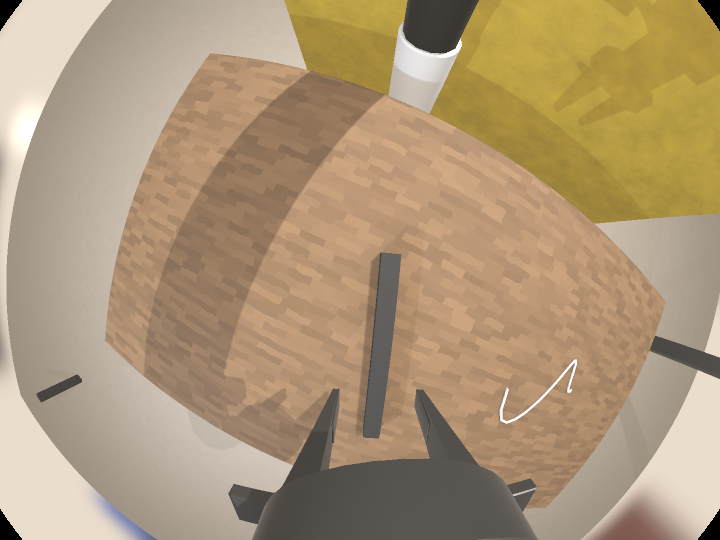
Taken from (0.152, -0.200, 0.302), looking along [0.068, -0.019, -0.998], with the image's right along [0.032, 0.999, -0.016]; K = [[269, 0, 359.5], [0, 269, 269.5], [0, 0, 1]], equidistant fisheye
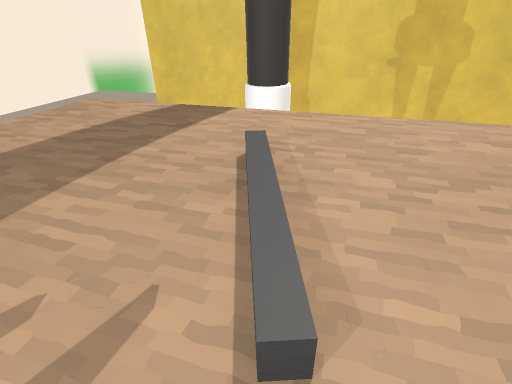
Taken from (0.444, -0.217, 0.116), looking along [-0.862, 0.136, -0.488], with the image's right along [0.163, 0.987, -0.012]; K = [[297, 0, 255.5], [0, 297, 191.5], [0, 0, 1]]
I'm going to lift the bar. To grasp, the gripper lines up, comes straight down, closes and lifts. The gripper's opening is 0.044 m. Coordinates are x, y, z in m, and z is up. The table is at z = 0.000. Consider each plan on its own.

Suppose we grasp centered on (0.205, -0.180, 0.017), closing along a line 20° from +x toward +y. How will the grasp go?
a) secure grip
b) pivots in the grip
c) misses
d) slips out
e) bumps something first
e

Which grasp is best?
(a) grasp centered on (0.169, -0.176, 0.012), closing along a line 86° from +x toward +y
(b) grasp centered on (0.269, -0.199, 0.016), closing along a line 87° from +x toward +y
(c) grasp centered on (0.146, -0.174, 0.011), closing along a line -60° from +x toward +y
(a)

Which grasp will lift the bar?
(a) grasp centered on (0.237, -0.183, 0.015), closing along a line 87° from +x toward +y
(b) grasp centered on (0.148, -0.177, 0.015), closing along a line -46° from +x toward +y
(a)

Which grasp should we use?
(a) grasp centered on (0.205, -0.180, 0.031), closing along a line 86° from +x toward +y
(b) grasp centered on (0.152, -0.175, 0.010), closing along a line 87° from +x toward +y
(b)

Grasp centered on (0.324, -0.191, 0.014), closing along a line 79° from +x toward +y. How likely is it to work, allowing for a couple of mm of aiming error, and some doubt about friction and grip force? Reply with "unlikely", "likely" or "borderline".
likely

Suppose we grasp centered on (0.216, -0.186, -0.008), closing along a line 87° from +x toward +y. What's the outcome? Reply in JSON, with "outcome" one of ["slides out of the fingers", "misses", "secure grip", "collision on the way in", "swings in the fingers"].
{"outcome": "collision on the way in"}
